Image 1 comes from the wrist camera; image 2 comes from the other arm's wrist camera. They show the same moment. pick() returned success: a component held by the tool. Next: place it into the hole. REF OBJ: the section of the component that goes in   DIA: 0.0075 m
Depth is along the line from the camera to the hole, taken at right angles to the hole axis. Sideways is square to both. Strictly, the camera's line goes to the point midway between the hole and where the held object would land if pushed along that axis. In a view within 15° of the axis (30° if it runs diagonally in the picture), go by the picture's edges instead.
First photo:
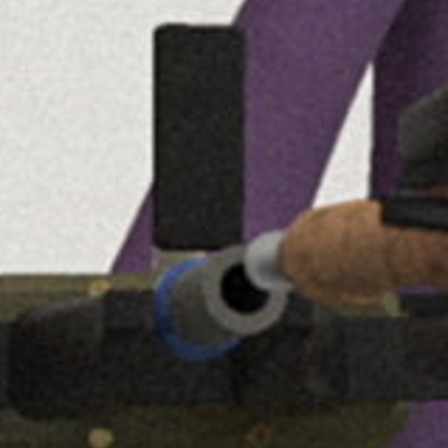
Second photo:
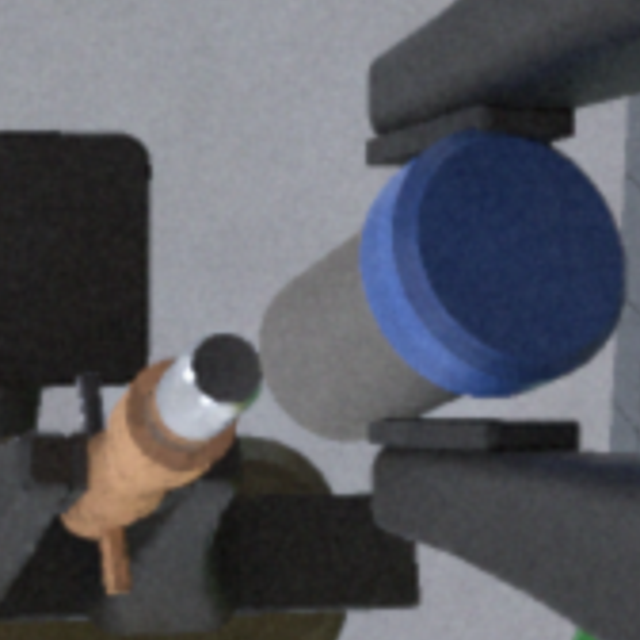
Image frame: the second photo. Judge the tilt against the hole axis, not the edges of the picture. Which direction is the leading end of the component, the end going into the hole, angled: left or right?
left

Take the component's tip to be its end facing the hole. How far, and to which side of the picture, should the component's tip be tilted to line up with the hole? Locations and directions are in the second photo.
7° to the right

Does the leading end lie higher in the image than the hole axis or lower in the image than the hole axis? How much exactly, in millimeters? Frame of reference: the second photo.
higher, 4.5 mm

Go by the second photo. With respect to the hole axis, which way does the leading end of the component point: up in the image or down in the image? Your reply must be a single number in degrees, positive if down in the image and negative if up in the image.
1

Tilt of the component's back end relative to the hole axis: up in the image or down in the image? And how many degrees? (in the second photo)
up, 1°

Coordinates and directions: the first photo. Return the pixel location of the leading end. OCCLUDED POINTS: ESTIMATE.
[270, 261]

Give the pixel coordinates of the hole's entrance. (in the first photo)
[245, 288]

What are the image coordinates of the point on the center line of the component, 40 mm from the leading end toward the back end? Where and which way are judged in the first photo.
[412, 243]

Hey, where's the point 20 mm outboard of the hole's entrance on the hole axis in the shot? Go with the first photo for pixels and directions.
[295, 265]

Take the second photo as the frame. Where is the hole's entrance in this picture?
[340, 354]

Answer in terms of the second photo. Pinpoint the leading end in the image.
[226, 368]

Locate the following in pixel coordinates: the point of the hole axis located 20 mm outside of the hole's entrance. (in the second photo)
[241, 413]

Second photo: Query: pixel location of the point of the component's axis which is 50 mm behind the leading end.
[122, 473]

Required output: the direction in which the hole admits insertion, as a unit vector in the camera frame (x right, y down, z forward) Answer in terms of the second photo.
[0.34, -0.27, -0.90]

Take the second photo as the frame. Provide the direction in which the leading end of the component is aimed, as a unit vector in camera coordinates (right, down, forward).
[0.22, -0.27, -0.94]

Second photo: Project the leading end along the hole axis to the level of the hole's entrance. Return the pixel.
[335, 294]

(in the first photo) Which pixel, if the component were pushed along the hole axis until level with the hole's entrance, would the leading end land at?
[215, 288]
